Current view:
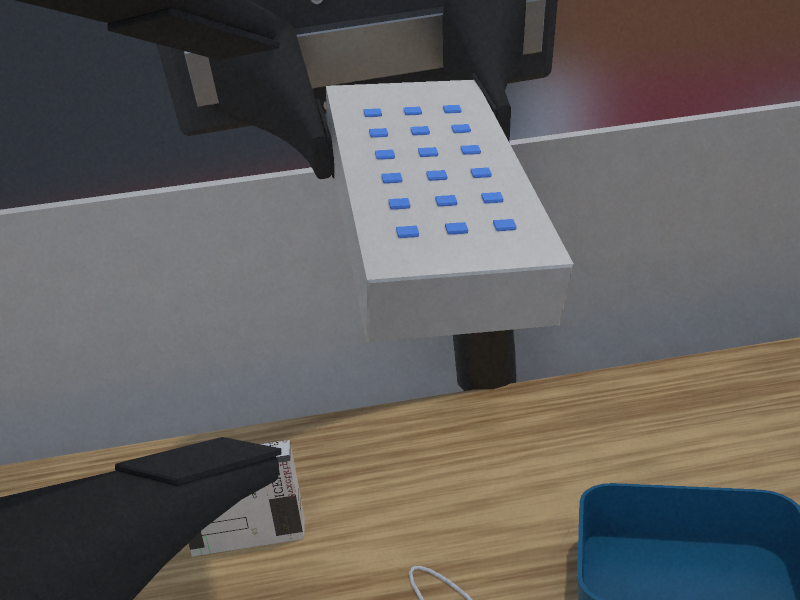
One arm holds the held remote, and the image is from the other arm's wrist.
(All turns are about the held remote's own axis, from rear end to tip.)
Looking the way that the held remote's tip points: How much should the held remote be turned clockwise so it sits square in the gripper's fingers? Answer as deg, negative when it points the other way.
5
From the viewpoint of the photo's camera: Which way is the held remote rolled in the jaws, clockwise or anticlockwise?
Clockwise
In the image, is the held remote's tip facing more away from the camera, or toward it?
Toward
